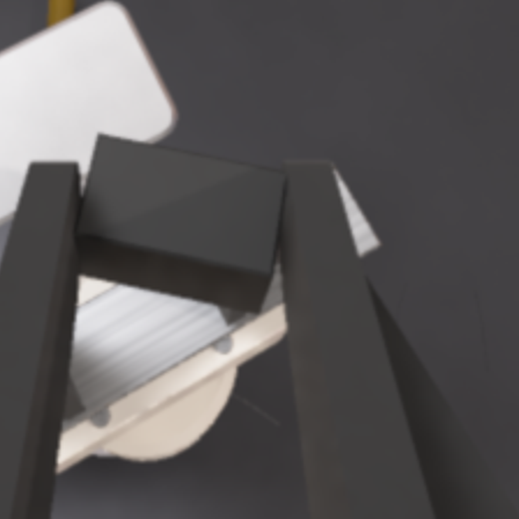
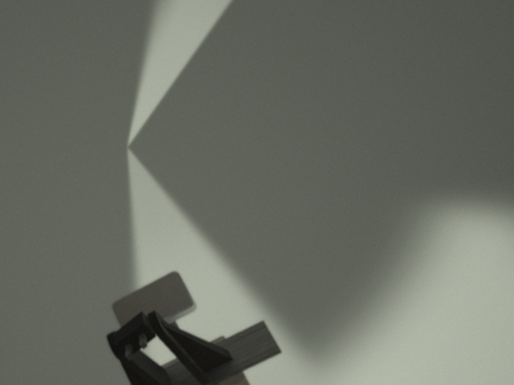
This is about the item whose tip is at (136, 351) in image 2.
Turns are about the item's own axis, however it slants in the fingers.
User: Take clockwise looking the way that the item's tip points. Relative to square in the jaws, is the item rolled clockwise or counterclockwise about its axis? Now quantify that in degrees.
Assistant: clockwise, 11°
